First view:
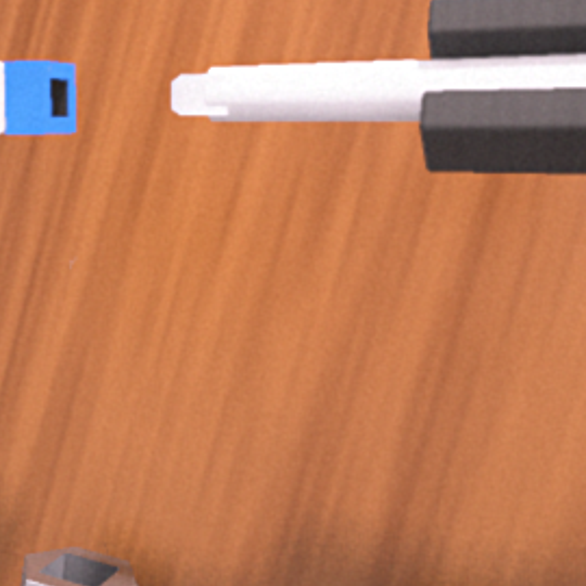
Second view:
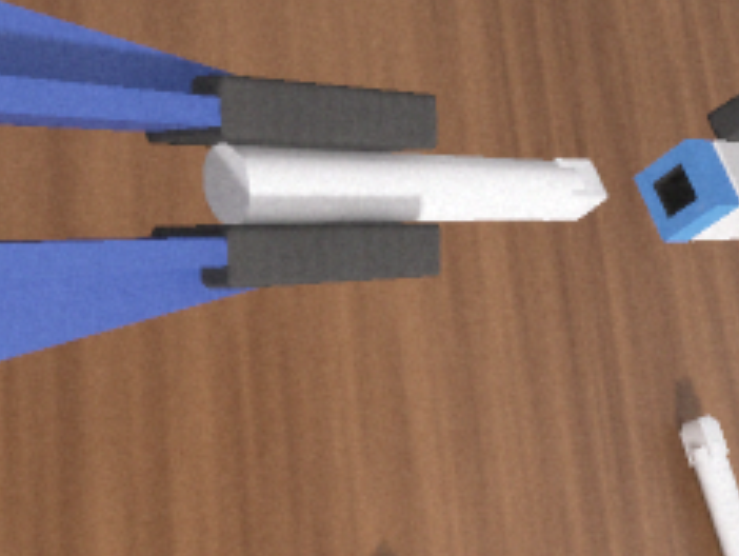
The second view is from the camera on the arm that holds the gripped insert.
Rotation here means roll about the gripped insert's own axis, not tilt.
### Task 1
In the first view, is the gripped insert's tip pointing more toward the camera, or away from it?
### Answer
Away
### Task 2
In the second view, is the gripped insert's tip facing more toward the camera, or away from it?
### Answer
Away
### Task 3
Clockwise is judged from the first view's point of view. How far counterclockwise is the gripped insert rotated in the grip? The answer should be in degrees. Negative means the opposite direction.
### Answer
29
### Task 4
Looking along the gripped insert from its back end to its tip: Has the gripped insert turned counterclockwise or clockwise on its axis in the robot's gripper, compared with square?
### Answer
Counterclockwise
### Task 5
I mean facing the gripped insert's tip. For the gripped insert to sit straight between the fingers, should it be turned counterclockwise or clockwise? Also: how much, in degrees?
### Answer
Counterclockwise, 29°
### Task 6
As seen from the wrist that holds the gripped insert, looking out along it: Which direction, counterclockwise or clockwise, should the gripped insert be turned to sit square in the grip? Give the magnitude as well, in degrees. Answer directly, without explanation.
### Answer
Clockwise, 29°
